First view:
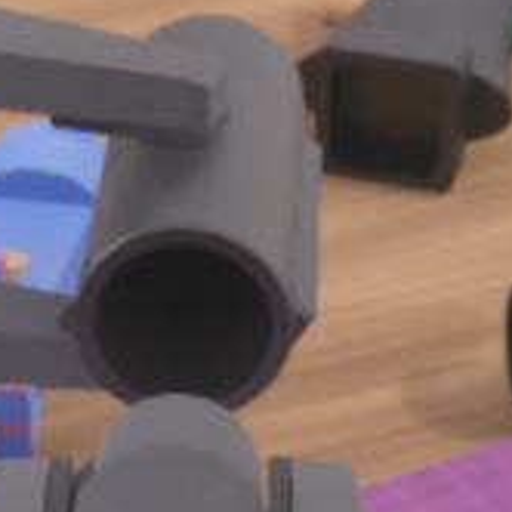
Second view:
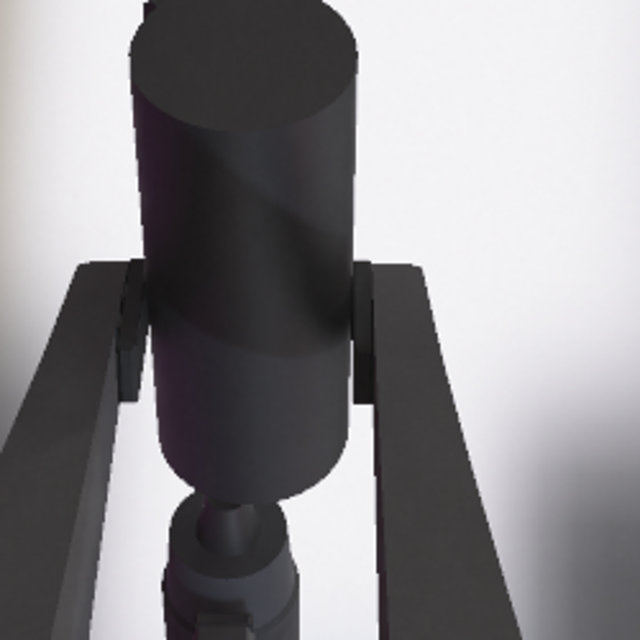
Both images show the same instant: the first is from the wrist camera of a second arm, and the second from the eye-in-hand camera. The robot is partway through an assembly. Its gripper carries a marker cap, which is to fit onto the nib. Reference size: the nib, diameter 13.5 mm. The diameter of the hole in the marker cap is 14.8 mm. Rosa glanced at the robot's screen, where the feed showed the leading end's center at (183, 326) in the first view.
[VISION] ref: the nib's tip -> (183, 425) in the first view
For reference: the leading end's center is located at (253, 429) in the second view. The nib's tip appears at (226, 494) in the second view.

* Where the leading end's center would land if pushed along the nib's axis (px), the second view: (255, 500)
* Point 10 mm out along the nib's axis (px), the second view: (224, 432)
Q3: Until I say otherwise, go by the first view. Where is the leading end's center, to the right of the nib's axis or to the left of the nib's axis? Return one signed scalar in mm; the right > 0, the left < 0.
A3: -1
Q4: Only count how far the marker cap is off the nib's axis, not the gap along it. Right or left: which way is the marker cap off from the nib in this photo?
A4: It's off to the left.
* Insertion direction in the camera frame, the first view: [-0.03, 0.49, -0.87]
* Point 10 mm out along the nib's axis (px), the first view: (189, 364)
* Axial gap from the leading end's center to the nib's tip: 11 mm
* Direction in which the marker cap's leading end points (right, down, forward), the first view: [-0.03, 0.49, -0.87]
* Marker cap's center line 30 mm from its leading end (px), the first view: (201, 175)
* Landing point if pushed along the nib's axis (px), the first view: (174, 393)
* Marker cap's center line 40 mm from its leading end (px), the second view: (245, 125)
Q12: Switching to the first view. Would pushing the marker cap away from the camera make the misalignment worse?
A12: No
